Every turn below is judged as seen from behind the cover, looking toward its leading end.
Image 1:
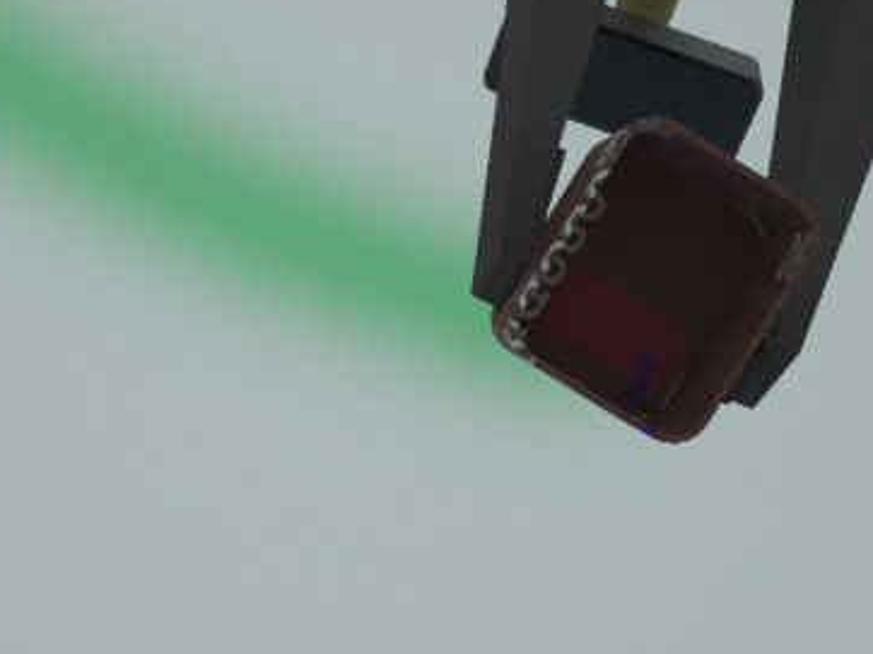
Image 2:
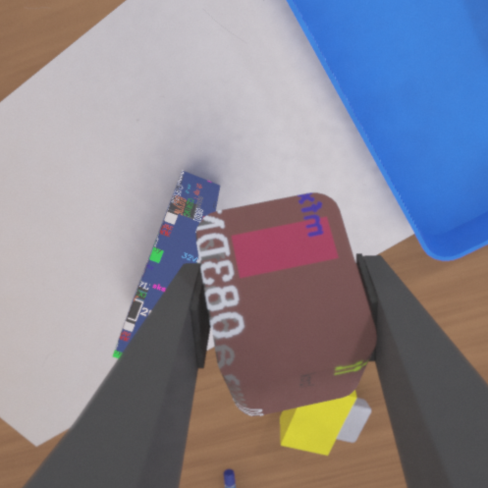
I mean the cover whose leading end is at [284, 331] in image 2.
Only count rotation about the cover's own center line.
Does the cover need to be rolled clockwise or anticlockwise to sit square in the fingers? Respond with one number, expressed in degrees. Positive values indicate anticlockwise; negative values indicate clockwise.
-10

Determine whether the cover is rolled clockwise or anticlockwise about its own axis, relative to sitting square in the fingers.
Anticlockwise

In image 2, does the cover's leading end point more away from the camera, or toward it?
Away
